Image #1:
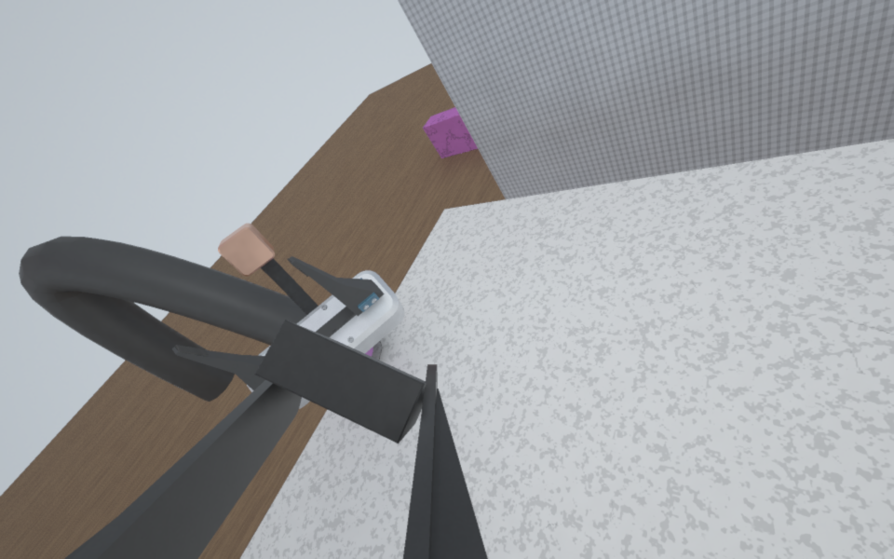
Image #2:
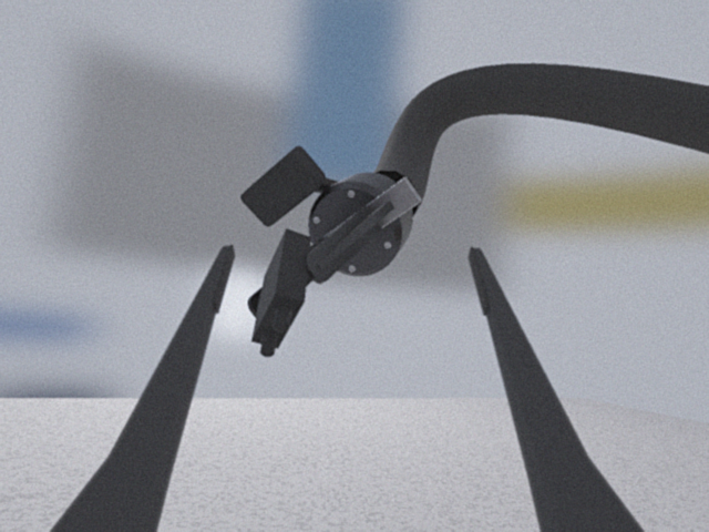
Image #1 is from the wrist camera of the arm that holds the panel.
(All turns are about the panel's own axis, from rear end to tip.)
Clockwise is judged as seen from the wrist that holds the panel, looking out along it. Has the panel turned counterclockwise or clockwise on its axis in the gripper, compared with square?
clockwise
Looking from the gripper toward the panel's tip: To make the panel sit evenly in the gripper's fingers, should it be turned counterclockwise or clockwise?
counterclockwise
